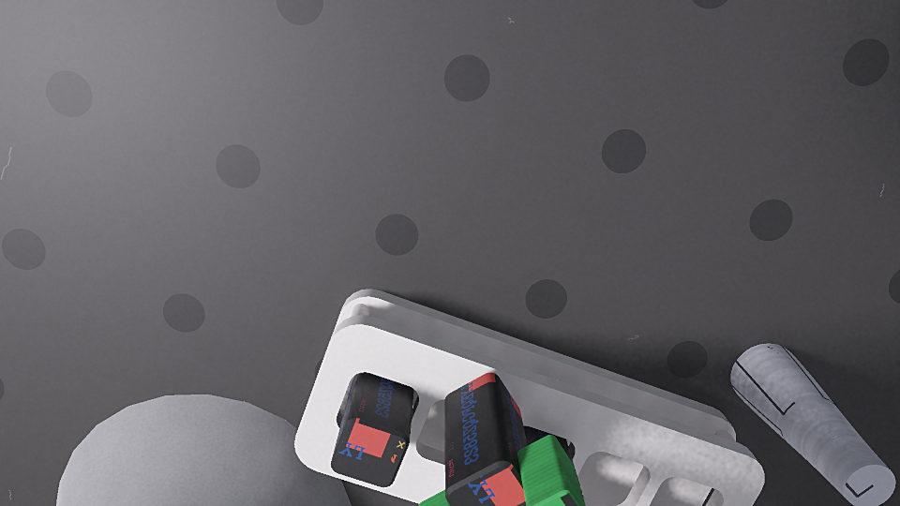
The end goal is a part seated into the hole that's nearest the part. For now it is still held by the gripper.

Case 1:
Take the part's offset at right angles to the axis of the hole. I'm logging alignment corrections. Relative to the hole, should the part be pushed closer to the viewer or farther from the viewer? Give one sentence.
It should be pushed farther from the viewer.

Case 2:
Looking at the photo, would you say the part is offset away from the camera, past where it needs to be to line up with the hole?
No

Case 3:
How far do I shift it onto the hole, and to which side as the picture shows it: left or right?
7 mm to the left

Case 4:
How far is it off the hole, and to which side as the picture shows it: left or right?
7 mm to the right

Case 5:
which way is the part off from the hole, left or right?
right
